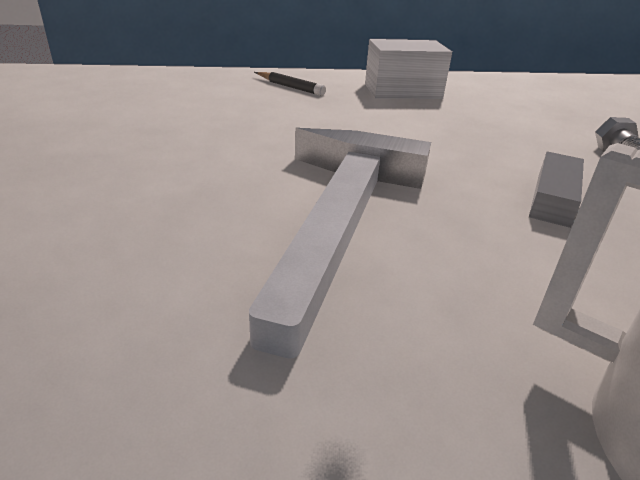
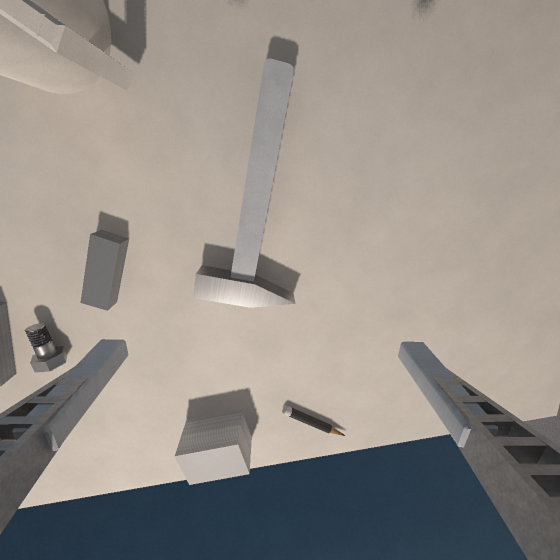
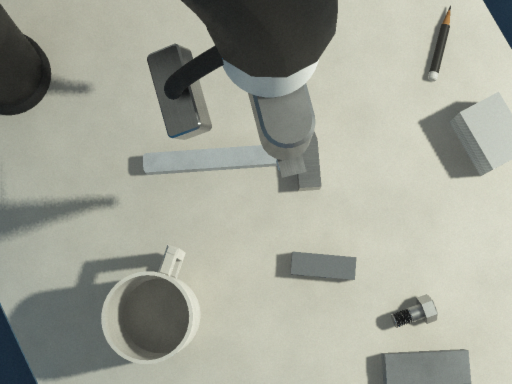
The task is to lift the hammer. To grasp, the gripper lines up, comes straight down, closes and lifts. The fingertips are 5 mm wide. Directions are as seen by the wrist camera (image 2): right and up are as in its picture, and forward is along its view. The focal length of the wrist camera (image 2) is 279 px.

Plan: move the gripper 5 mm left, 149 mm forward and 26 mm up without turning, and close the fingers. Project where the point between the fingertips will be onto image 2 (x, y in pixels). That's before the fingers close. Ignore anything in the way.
[268, 279]

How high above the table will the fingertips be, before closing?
13 mm

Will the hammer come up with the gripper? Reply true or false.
false
